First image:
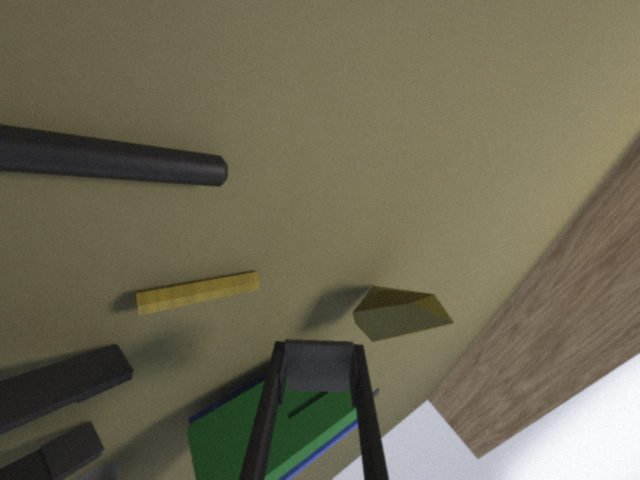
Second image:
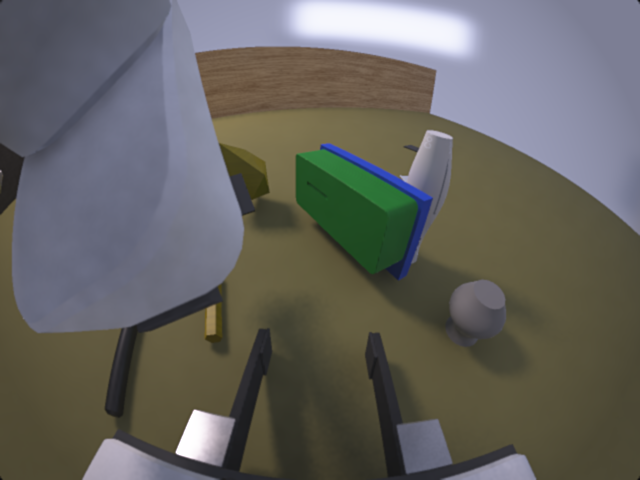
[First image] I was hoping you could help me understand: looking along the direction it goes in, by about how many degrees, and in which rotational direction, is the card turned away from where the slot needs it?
34° clockwise
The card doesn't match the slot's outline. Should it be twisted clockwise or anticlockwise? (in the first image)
anticlockwise
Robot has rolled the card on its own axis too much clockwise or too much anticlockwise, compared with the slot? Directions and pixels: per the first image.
clockwise
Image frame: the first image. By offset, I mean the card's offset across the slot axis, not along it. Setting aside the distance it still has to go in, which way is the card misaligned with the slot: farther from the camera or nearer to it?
Nearer
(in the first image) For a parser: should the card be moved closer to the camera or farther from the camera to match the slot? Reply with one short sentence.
It should be moved farther from the camera.
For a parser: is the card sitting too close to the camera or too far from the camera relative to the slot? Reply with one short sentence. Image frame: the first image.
It is too close to the camera.
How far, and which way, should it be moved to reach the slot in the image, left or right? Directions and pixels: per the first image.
4.8 mm left
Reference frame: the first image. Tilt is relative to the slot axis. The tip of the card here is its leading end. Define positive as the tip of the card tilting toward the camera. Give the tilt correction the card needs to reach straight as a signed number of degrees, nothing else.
-6
